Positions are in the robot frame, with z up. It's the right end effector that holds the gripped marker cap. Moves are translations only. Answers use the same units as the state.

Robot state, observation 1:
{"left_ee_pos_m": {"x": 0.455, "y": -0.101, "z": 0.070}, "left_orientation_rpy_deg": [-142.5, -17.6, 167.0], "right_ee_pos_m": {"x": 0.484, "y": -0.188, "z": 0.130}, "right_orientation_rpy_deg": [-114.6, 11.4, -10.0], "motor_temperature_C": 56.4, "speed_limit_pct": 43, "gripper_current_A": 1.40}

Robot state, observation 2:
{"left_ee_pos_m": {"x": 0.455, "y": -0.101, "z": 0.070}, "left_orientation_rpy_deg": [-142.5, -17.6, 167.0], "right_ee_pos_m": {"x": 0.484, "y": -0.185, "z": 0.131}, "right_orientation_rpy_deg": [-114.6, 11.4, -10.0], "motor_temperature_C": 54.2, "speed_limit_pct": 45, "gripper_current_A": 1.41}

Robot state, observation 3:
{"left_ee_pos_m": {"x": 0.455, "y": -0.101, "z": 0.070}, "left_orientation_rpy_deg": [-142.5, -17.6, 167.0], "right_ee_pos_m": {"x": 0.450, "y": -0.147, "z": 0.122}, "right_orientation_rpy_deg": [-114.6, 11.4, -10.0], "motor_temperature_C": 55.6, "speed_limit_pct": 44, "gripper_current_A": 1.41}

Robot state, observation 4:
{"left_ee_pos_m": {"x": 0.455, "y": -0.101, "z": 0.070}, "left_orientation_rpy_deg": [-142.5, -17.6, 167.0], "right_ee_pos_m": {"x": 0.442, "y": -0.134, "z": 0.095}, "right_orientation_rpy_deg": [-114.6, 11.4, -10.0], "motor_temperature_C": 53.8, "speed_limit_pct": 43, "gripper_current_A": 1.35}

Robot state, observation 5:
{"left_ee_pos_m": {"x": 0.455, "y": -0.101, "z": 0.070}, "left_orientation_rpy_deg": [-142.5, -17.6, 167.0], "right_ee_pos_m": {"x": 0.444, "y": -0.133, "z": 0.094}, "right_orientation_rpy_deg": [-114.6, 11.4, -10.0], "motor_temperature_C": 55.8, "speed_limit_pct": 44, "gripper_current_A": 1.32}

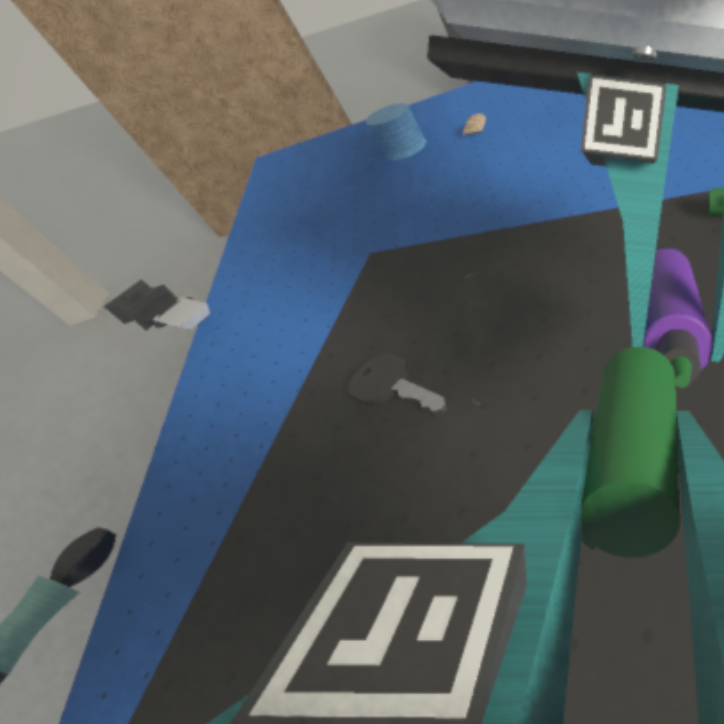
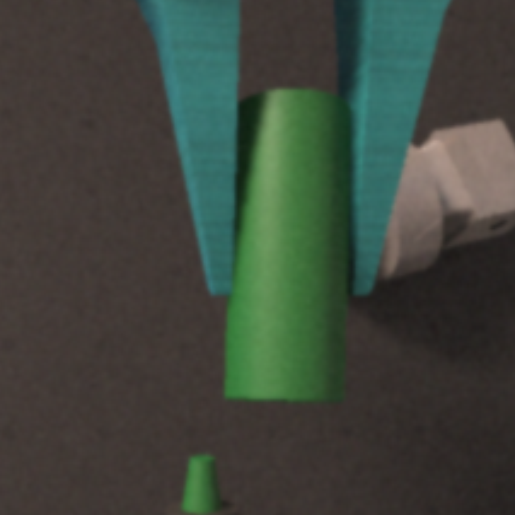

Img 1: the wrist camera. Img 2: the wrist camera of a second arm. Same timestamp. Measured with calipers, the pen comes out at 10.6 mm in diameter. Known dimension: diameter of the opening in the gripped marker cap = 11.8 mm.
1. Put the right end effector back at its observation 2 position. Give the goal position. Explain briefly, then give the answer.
Now at {"x": 0.444, "y": -0.133, "z": 0.094}
Move by {"x": 0.040, "y": -0.052, "z": 0.037}
x: 0.444 + 0.040 = 0.484
y: -0.133 - 0.052 = -0.185
z: 0.094 + 0.037 = 0.131
So: {"x": 0.484, "y": -0.185, "z": 0.131}
